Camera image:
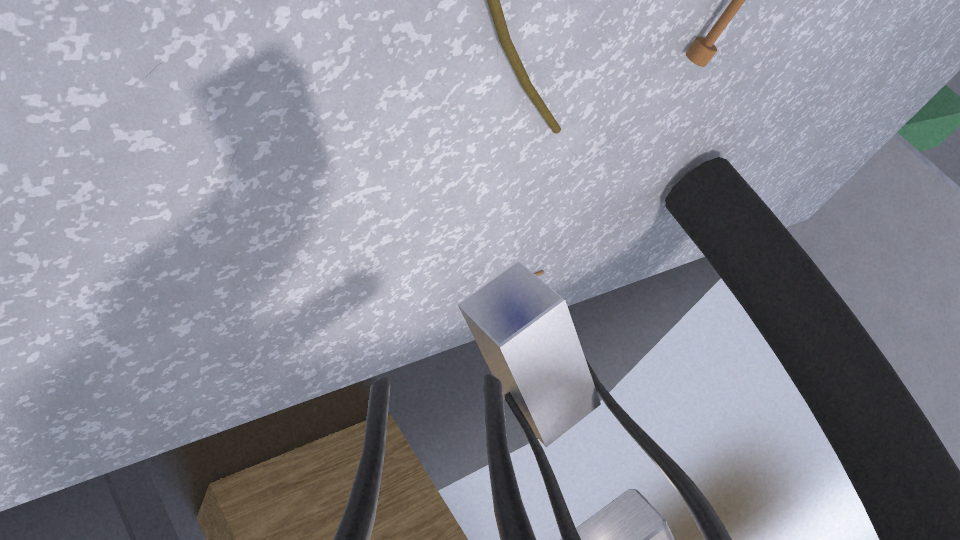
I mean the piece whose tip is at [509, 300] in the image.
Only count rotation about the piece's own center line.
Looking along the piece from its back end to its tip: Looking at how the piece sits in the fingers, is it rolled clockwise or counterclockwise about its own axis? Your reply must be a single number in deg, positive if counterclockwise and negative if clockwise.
-5

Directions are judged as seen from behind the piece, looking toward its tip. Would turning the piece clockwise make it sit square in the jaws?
No

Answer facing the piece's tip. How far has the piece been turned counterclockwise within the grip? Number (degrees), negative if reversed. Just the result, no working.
5

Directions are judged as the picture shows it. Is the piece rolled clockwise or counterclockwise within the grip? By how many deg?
Counterclockwise, 5°
